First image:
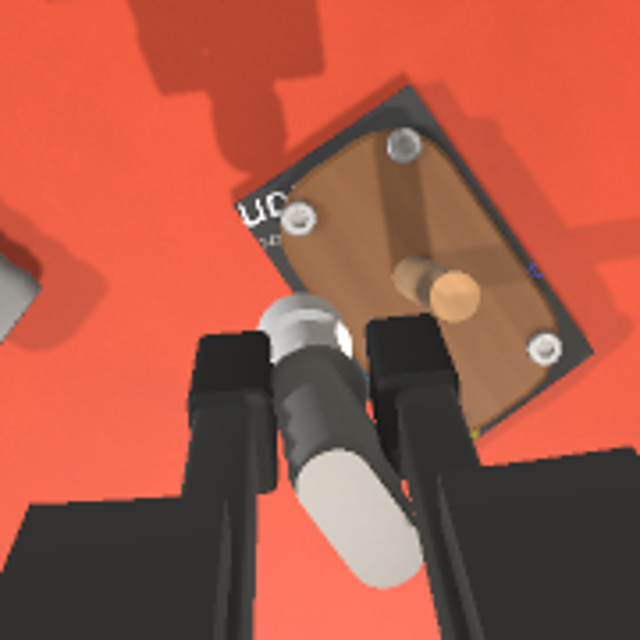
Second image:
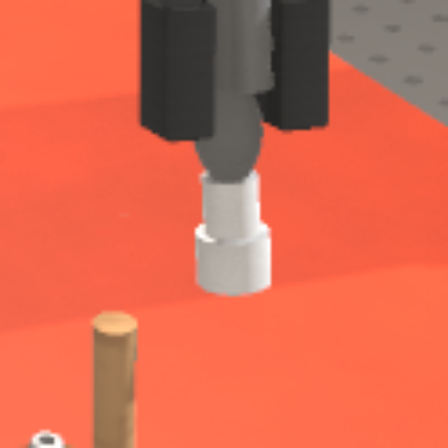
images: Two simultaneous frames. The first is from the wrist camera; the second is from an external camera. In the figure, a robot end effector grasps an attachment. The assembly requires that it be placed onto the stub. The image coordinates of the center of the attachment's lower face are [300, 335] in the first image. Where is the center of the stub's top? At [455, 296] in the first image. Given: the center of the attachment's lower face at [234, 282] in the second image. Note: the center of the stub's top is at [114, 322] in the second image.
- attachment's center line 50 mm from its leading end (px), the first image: [340, 457]
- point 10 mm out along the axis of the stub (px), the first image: [467, 303]
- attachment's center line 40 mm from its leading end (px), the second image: [223, 53]
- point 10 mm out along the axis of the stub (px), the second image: [115, 269]
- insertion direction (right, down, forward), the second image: [0.05, 0.93, 0.37]
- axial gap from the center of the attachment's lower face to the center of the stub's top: 2.0 mm
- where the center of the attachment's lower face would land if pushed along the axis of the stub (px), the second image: [234, 292]
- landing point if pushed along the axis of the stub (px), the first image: [299, 333]

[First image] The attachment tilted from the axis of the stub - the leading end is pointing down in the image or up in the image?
up

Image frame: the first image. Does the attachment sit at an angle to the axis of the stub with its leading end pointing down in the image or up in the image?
up

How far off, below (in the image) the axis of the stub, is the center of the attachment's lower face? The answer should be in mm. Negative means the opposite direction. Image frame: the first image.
4.8

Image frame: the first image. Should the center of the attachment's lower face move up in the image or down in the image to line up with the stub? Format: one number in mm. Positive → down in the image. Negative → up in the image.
-4.8
